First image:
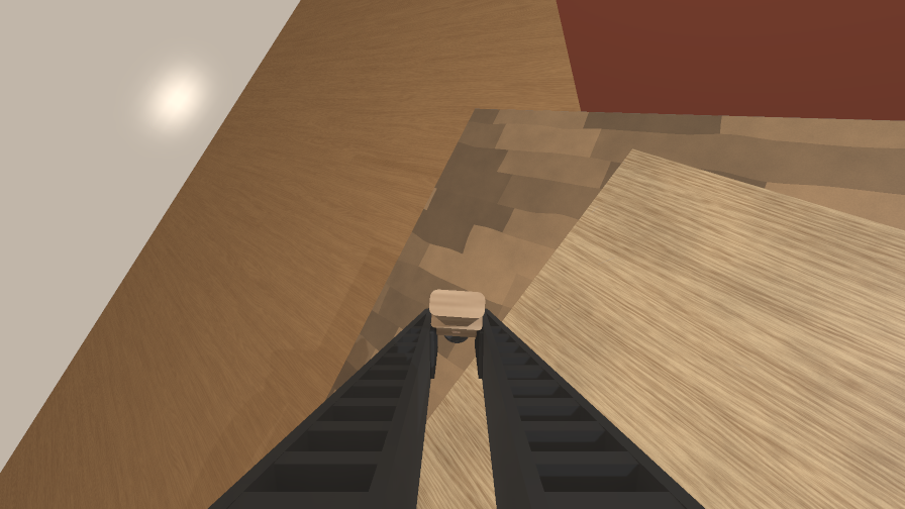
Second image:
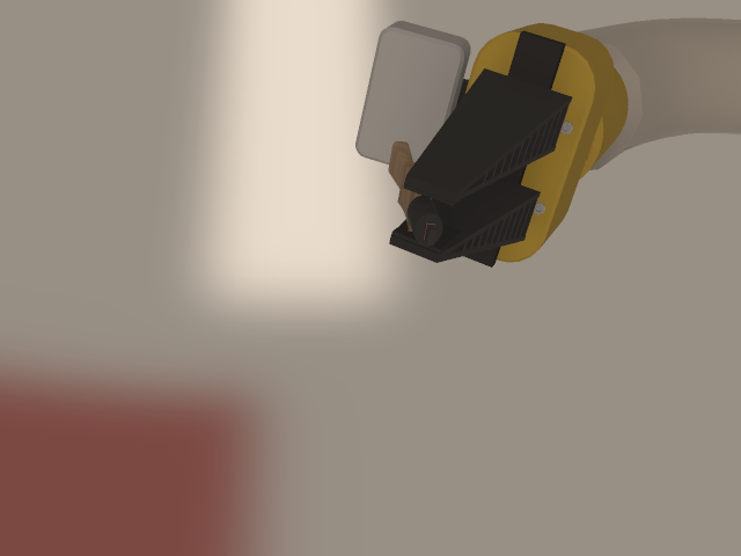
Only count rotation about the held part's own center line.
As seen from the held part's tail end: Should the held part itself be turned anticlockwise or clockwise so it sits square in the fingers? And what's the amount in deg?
4° anticlockwise
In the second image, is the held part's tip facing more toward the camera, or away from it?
Toward
